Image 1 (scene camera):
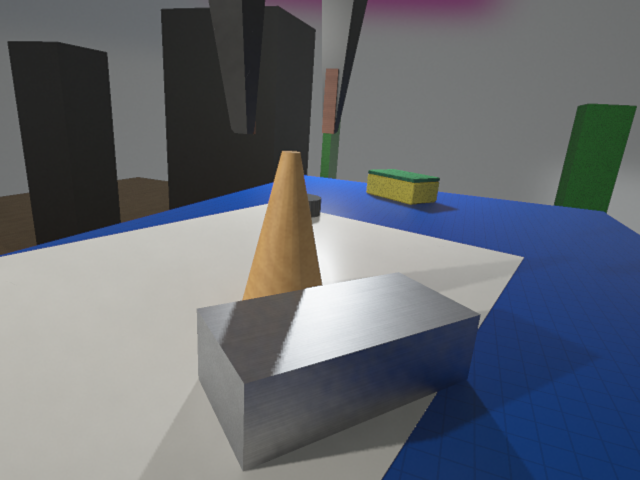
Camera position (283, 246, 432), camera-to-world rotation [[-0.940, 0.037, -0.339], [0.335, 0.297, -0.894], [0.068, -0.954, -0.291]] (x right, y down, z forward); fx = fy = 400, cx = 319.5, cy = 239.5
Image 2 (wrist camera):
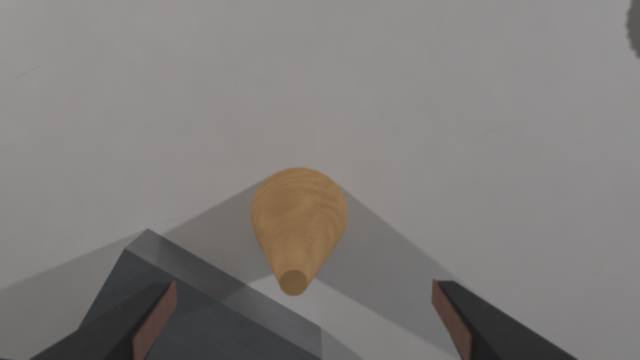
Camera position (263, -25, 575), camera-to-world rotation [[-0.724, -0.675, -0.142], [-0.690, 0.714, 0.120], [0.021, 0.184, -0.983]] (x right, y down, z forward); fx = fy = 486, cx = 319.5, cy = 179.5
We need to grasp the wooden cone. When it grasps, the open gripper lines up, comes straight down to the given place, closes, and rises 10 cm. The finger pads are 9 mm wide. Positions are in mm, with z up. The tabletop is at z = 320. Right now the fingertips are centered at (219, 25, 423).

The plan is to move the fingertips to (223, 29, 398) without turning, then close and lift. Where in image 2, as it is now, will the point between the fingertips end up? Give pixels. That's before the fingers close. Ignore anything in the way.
(290, 265)

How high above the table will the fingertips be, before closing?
78 mm

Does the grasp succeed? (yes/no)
yes

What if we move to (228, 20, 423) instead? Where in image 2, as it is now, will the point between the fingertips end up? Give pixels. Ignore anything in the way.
(295, 262)

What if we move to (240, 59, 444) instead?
(170, 353)

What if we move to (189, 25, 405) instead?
(362, 322)

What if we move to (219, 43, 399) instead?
(273, 297)
